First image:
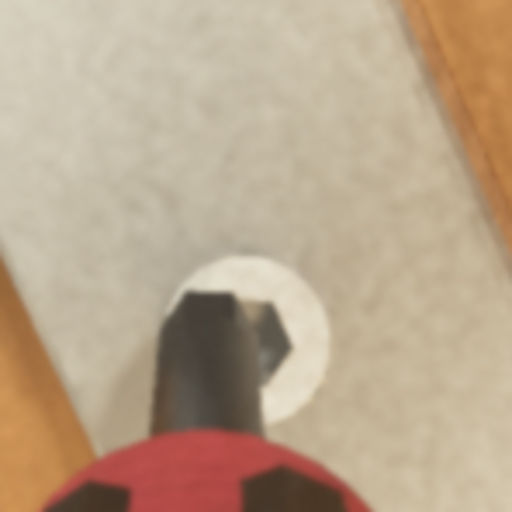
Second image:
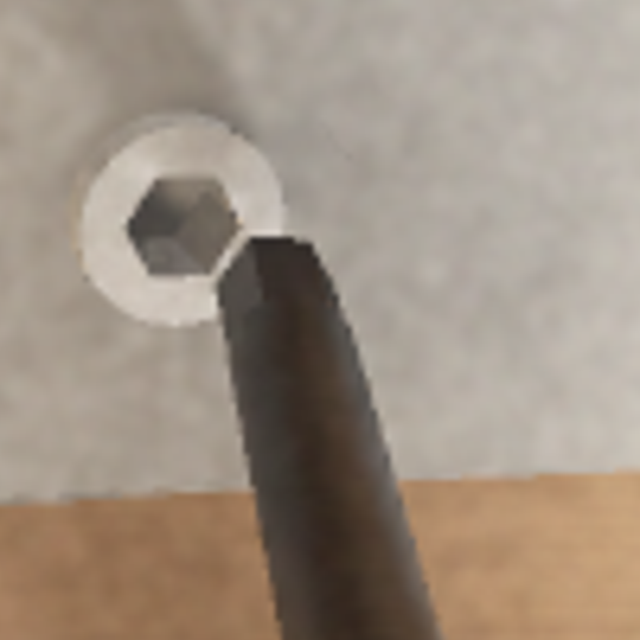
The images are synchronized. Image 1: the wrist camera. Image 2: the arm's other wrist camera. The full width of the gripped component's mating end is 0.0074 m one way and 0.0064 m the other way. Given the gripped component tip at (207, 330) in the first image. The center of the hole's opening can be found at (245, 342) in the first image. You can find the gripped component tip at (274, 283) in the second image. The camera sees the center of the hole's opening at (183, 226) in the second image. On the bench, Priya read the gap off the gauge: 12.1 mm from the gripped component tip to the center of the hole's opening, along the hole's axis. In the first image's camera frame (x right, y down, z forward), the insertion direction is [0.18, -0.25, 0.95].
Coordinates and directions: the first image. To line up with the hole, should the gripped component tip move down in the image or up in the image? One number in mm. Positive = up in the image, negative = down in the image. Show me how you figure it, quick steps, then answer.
Tip at (207, 330), hole at (245, 342)
Gap along the axis ≈ 12.1 mm
Pushed straight in, it lands at (235, 314)
Its miss has a component of 27.4 px up in the image
Scale that way ≈ 12.33 px/mm
Offset = 27.4 / 12.33 = 2.2 mm
=> -2.2
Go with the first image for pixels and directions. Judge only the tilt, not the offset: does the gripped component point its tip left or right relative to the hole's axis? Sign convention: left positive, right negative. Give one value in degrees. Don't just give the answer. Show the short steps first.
Tip at (207, 330)
30 mm back along its center line: (207, 449)
If it were straight, that would be at (117, 383)
The difference has a component of 86.1 px right
At about 15.75 px/mm, that's 86.1 / 15.75 = 5.5 mm
Its rear end leans asin(5.5 / 30) = 11° that way, so its tip points left
=> +11
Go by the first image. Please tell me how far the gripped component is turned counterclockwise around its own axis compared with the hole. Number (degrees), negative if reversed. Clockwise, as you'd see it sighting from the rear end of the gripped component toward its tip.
+1
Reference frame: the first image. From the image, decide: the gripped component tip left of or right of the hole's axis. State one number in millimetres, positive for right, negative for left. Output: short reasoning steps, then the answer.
Tip at (207, 330), hole at (245, 342)
Gap along the axis ≈ 12.1 mm
Pushed straight in, it lands at (235, 314)
Its miss has a component of 10.5 px left
Scale that way ≈ 12.09 px/mm
Offset = 10.5 / 12.09 = 0.9 mm
=> -0.9
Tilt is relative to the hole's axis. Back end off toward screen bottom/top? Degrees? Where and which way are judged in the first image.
Toward screen bottom, 8°
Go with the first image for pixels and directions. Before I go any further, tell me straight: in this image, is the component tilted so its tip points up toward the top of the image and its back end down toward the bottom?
Yes
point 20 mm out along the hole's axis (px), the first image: (199, 373)
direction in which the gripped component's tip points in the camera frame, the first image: [-0.01, -0.38, 0.92]
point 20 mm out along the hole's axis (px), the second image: (277, 322)
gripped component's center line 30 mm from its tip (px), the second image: (332, 520)
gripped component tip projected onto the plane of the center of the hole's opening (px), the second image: (218, 227)
